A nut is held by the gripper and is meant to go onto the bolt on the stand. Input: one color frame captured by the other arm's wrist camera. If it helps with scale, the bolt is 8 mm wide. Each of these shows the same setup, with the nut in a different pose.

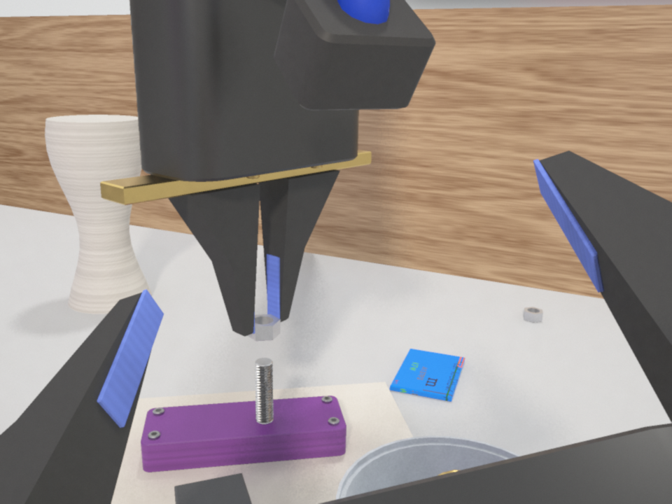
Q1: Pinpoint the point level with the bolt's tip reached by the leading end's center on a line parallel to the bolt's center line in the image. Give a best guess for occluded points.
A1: (263, 361)

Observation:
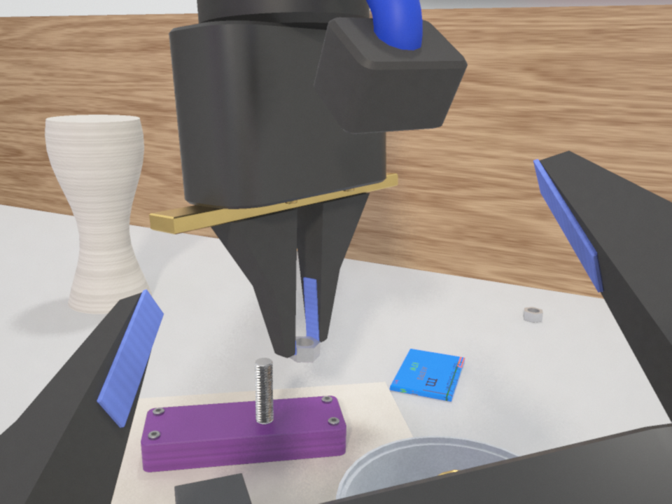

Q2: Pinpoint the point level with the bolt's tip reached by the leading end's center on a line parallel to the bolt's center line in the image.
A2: (303, 358)

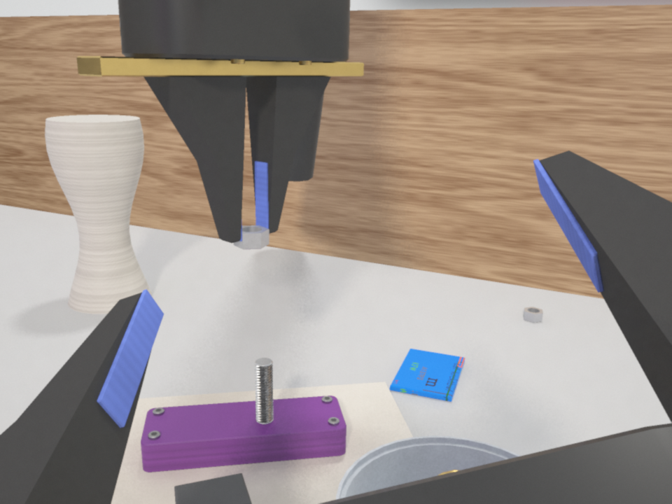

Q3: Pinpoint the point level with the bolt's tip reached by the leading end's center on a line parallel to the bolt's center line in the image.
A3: (253, 358)

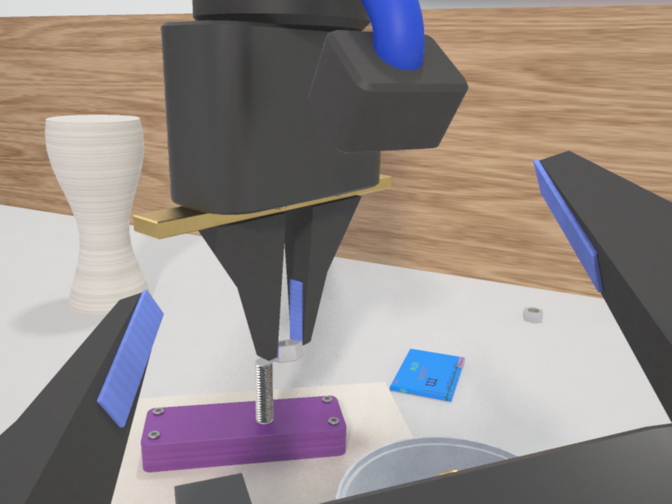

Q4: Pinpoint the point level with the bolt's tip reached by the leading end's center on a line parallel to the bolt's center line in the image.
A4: (287, 362)

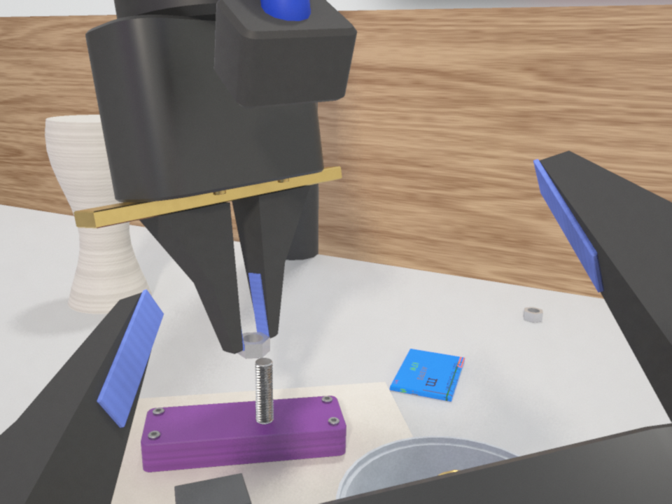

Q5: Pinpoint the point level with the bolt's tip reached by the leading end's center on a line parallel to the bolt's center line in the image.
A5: (253, 358)

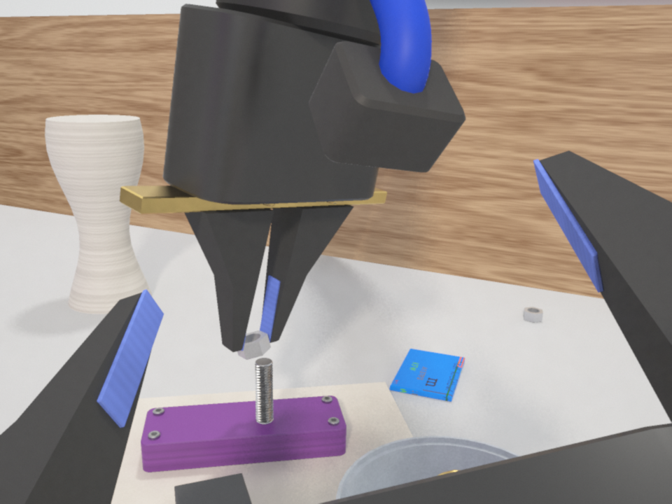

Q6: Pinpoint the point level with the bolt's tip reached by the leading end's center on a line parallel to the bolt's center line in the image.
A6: (255, 359)

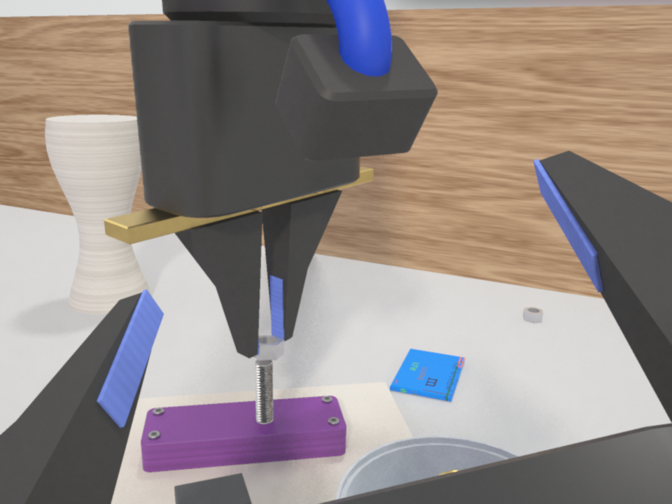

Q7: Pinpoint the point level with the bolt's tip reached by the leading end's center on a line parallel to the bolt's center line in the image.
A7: (267, 361)

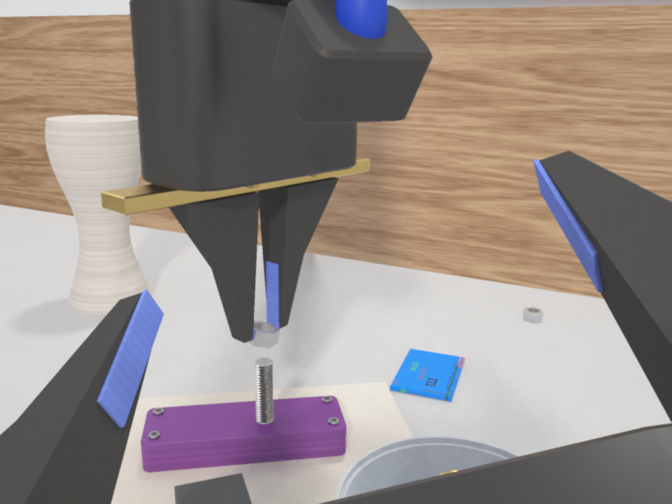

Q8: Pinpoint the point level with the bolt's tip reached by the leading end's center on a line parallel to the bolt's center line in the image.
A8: (261, 360)
